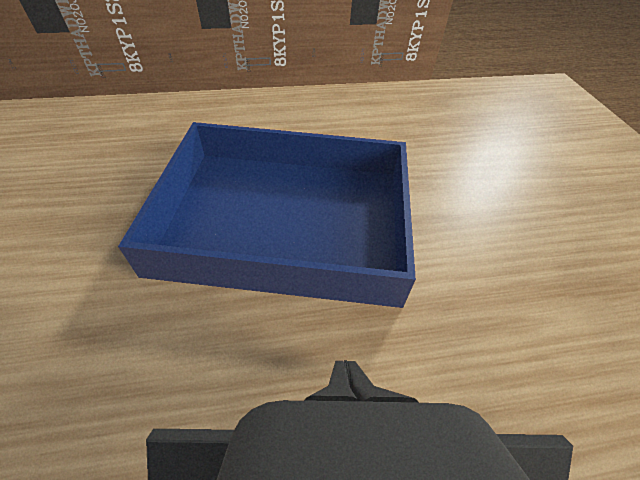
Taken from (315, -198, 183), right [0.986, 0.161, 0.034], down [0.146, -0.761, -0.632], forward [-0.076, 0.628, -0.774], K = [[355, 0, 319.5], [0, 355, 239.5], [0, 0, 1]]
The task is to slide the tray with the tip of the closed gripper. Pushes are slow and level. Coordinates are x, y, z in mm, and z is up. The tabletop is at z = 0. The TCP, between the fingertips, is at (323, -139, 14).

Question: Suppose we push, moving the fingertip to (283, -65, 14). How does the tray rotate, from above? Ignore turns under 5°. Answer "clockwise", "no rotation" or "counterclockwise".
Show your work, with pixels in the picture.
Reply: The push goes from (344, 372) to (294, 240).
In the picture, it goes mostly up.
The center of mass is at (285, 209). Projected to the push's height, it's at (285, 204).
The push's line passes through the center of mass.
Pushing up, through the center of mass, slides it with almost no turn.
Answer: no rotation
